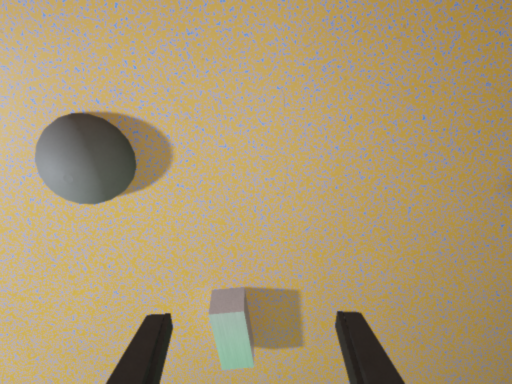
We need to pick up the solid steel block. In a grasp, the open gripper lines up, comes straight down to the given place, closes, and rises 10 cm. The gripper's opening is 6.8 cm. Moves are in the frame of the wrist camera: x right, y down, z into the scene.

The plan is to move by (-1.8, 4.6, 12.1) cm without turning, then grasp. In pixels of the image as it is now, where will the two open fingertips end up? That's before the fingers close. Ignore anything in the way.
(186, 321) and (275, 320)

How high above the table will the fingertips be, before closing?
1.5 cm

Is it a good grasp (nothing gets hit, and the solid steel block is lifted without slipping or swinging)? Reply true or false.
true

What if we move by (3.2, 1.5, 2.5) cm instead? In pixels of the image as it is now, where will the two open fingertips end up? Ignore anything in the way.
(251, 331) and (390, 330)

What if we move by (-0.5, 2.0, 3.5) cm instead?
(178, 334) and (309, 332)

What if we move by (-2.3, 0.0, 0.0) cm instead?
(117, 320) and (280, 318)

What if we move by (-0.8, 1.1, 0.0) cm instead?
(152, 347) and (316, 345)
